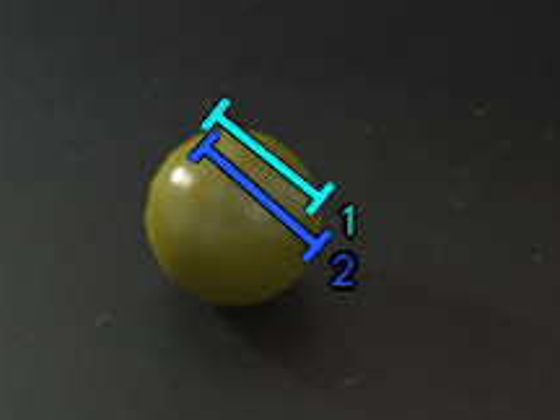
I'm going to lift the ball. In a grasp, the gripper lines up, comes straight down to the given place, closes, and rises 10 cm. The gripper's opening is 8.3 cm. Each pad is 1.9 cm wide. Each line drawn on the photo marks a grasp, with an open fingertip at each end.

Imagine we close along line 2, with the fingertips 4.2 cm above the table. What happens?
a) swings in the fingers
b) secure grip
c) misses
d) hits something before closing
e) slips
b
